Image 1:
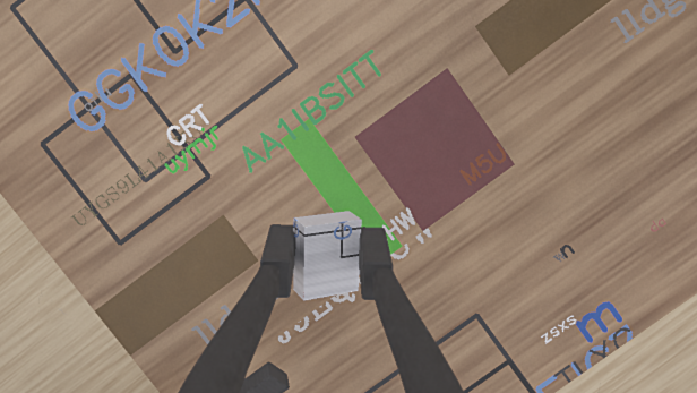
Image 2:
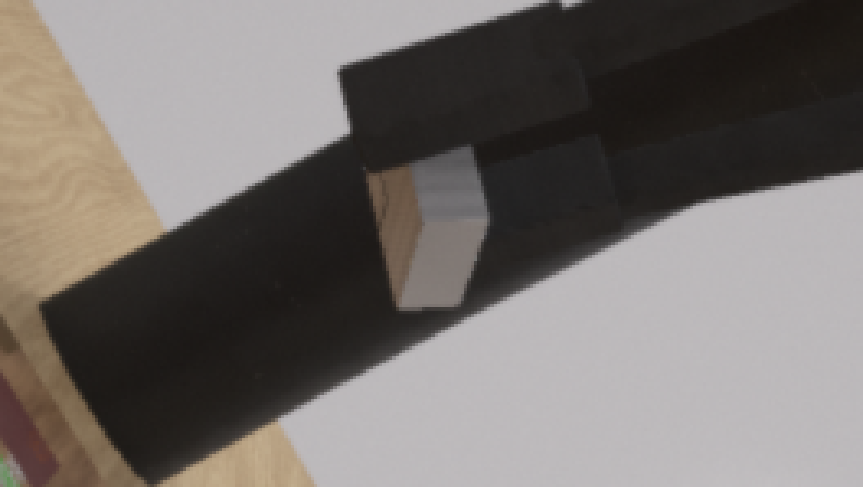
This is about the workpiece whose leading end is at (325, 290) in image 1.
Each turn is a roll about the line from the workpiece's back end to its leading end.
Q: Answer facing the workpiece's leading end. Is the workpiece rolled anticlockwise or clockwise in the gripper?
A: Clockwise
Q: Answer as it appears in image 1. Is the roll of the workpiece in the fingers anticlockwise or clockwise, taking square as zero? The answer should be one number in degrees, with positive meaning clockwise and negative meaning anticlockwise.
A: -25.2
